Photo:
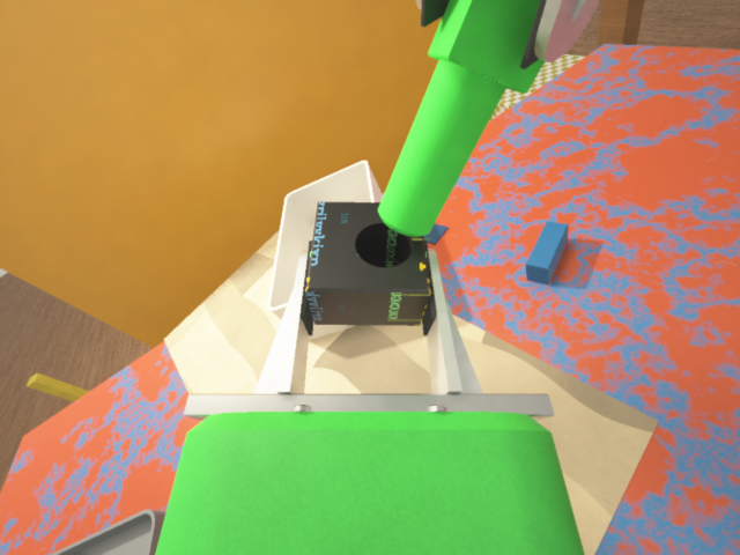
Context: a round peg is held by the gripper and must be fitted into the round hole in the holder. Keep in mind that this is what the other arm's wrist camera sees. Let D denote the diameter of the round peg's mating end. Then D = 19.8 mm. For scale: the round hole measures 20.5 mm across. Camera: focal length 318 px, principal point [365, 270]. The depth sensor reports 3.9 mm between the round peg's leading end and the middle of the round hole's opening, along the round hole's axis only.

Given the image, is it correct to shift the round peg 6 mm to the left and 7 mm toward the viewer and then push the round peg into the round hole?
Not yet. Swing the round peg's back end 17 degrees to the left and 23 degrees toward the viewer, pivoting on its tip. Then make that move, and push it straight in.
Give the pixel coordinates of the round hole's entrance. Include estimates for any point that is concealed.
[384, 244]
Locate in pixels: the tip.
[402, 224]
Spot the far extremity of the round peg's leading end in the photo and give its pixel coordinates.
[400, 214]
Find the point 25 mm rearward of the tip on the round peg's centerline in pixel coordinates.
[434, 155]
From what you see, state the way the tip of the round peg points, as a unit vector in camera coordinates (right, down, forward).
[-0.34, 0.77, 0.54]
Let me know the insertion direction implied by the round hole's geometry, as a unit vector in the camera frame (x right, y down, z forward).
[0.00, 0.57, 0.82]
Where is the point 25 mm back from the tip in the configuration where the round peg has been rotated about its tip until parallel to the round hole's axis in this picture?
[410, 164]
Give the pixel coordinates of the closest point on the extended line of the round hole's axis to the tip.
[384, 236]
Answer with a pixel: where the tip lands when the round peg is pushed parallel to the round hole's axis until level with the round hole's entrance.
[401, 231]
